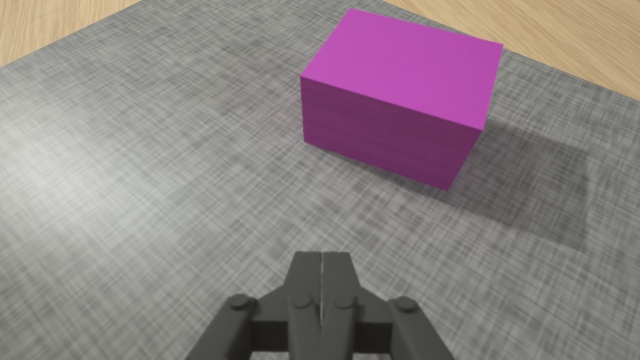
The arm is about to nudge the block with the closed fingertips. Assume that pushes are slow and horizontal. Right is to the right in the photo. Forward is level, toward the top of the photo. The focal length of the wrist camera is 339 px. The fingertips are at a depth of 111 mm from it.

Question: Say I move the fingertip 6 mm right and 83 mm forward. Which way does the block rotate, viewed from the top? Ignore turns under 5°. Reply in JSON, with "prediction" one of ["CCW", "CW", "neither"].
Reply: {"prediction": "CW"}

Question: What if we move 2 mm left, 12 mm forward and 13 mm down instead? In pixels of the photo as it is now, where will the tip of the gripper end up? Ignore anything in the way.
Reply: [315, 245]
